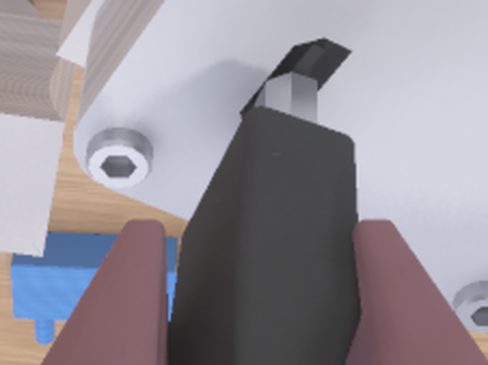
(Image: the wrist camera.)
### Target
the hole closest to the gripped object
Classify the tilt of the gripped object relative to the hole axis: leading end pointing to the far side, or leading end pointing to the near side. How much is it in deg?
Far side, 3°

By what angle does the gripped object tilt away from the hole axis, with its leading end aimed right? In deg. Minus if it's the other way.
4

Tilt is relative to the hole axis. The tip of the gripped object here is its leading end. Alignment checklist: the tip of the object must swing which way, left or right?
left

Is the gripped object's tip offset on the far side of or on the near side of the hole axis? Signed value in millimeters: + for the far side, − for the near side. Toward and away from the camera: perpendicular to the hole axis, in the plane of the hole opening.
3.8

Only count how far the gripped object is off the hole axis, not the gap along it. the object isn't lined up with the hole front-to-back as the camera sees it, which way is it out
back, away from the camera

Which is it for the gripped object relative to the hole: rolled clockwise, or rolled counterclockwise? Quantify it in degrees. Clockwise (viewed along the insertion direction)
Counterclockwise, 10°

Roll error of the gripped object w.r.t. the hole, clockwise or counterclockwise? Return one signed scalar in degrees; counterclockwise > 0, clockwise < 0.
10

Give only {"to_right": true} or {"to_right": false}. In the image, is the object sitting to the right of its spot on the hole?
{"to_right": false}
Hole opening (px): (288, 89)
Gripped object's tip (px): (269, 121)
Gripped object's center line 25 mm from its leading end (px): (257, 340)
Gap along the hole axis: 0.4 mm
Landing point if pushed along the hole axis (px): (269, 118)
